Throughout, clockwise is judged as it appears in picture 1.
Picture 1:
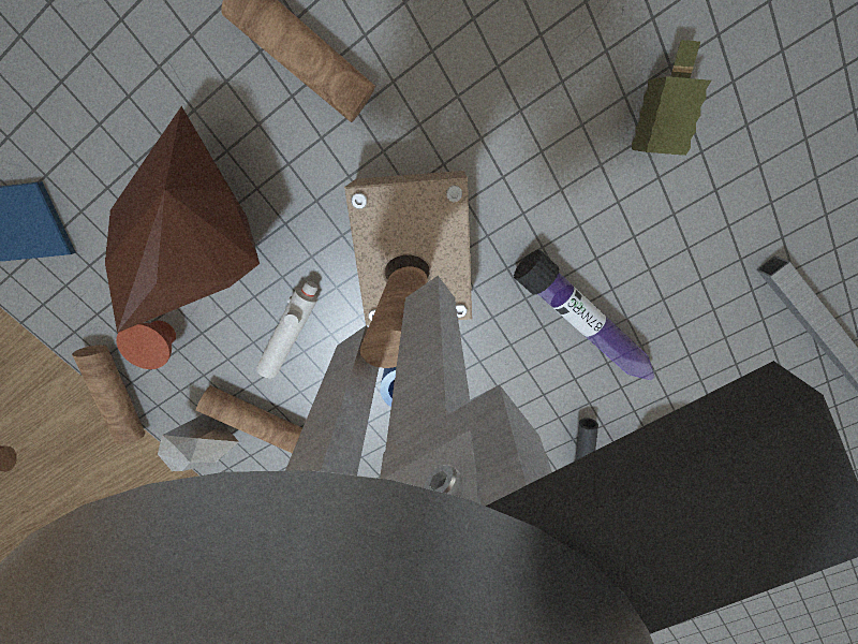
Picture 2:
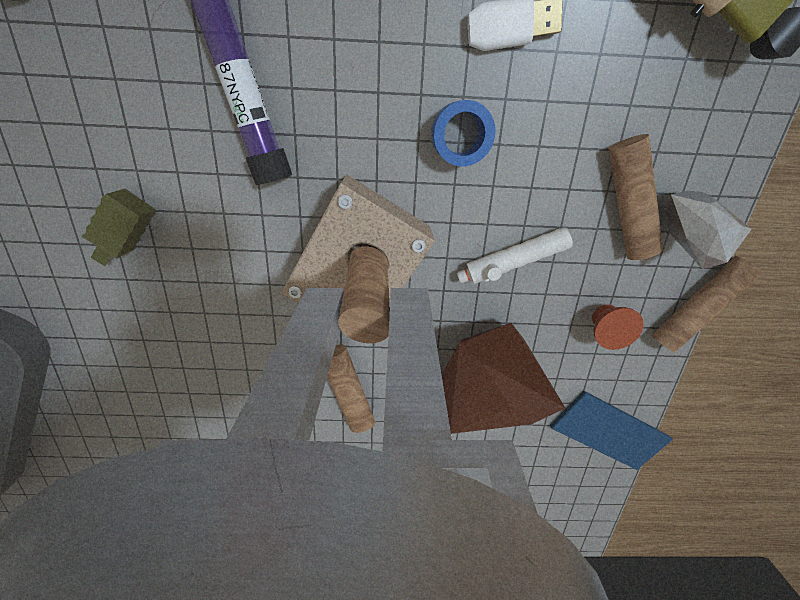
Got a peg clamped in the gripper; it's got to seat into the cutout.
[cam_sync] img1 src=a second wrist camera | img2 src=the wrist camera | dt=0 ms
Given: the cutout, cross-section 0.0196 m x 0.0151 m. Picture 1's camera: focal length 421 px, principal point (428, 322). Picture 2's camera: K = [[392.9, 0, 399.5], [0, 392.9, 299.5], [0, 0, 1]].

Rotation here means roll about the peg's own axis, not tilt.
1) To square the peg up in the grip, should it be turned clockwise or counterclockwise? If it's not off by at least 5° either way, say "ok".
Counterclockwise
